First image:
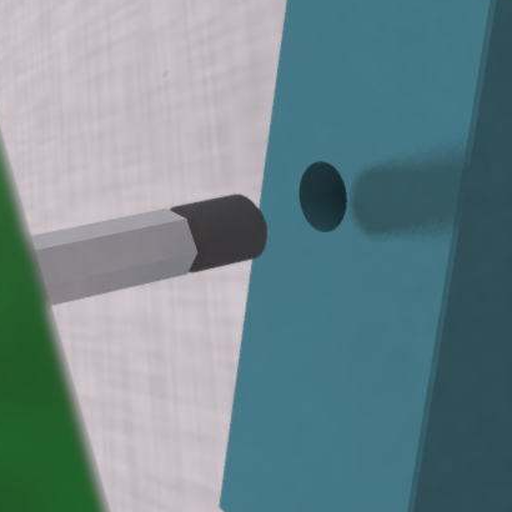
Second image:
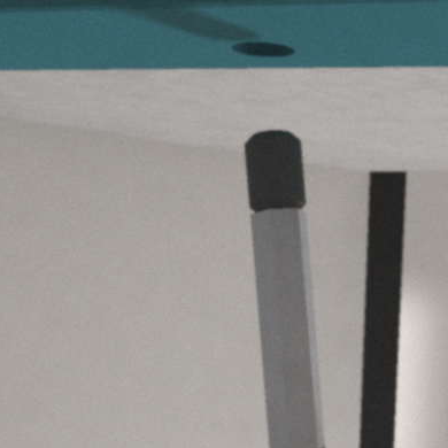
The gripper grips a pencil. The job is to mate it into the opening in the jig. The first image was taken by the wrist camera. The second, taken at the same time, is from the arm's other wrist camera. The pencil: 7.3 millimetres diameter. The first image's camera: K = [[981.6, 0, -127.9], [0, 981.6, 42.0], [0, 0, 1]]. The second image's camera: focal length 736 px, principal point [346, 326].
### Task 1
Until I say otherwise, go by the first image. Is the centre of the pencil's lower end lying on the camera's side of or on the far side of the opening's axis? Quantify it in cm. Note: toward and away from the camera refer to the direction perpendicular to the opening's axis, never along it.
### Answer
Camera's side, 0.22 cm
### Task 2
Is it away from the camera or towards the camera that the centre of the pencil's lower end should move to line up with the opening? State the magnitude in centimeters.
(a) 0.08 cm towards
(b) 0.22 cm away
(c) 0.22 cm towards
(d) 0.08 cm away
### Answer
b
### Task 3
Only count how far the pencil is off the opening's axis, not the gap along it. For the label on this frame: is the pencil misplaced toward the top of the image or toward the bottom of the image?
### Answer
Bottom
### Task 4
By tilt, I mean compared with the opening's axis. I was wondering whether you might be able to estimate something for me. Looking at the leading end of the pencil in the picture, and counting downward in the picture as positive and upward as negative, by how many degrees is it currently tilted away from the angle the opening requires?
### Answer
-9.9°
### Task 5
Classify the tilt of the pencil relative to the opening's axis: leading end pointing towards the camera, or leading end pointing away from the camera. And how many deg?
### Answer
Away, 4.0°
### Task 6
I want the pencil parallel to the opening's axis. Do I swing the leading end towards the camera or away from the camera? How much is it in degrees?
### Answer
Towards, 4.0°
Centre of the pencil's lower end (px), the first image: [250, 224]
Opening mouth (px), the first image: [322, 196]
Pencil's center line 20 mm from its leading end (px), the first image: [96, 258]
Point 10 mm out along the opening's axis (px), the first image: [247, 196]
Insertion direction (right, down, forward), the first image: [0.97, 0.04, 0.23]
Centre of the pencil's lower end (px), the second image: [272, 135]
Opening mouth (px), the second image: [263, 49]
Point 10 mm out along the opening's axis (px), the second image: [262, 128]
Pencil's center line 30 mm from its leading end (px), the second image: [291, 369]
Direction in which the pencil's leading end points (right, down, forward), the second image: [-0.08, -1.00, 0.01]
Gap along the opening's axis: 1.13 cm
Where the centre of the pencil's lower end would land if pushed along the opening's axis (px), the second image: [274, 43]
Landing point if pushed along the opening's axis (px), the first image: [337, 224]
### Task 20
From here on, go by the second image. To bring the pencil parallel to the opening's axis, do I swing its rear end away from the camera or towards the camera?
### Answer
Away
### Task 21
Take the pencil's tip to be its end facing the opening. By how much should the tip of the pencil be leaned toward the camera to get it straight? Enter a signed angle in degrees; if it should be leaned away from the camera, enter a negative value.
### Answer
9.1°
